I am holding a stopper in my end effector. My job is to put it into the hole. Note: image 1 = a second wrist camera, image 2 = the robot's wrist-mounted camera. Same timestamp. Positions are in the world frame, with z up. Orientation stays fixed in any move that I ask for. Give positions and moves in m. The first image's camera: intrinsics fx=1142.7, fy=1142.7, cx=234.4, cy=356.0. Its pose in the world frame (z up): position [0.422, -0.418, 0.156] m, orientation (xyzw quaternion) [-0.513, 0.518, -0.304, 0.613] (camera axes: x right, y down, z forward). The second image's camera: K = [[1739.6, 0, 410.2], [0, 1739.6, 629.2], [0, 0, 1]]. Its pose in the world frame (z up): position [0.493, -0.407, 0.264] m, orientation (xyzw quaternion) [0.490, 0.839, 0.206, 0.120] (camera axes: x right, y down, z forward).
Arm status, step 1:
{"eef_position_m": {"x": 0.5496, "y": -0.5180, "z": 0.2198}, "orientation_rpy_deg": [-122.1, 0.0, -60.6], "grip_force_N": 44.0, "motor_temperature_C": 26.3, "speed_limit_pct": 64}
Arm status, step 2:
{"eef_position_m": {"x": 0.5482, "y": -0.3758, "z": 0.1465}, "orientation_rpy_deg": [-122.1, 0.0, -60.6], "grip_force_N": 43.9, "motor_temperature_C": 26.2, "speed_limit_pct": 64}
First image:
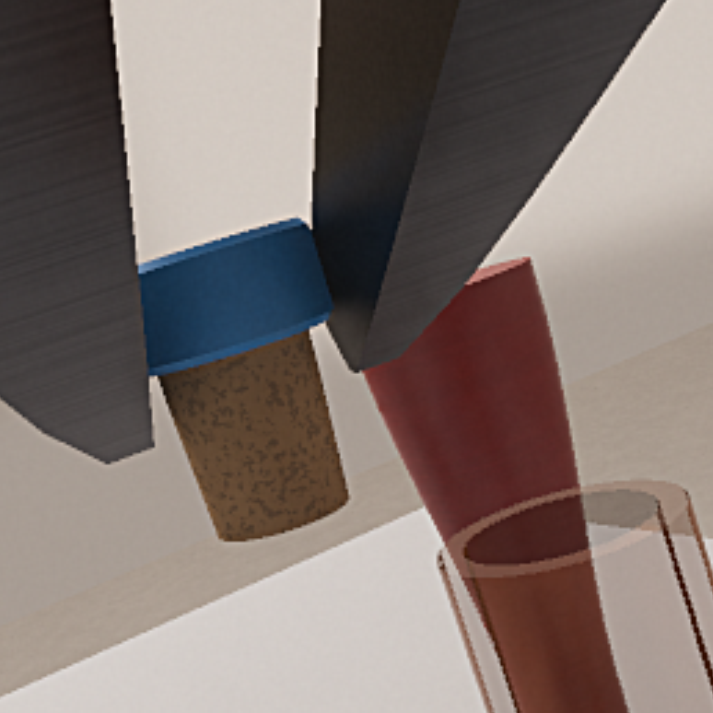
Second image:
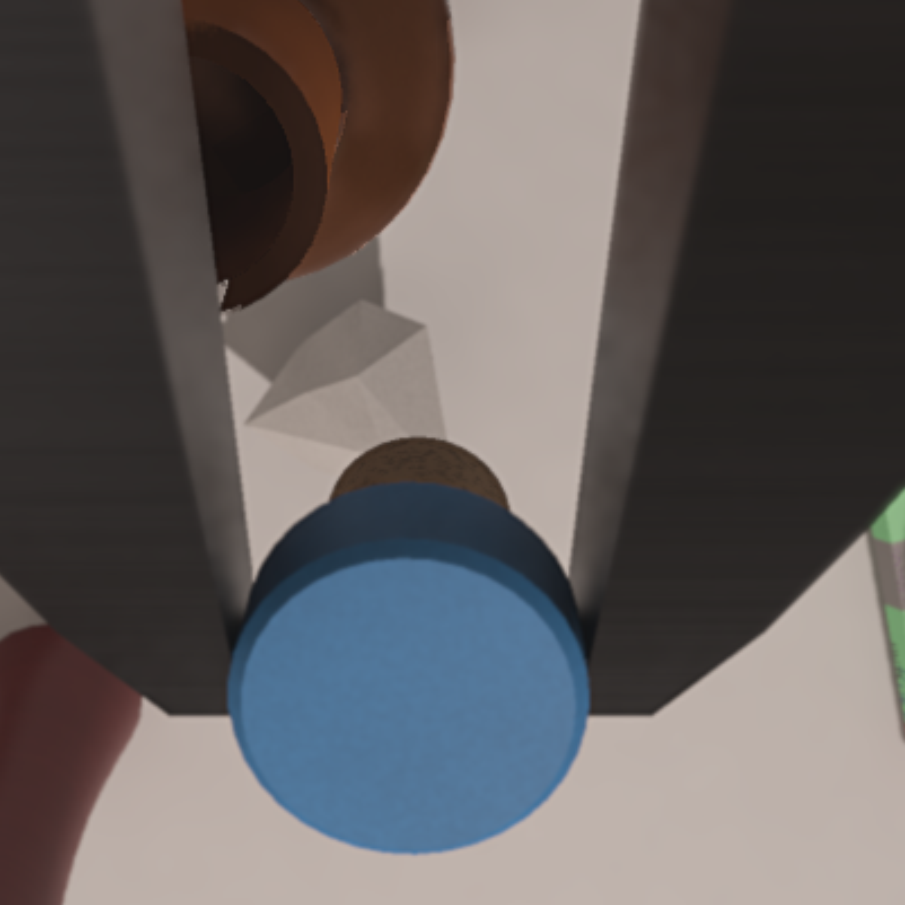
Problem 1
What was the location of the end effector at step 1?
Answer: {"x": 0.5496, "y": -0.5180, "z": 0.2198}

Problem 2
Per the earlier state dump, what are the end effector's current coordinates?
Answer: {"x": 0.5482, "y": -0.3758, "z": 0.1465}

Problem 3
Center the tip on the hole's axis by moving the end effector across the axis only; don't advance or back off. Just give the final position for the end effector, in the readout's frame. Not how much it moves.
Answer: {"x": 0.5328, "y": -0.4066, "z": 0.1465}
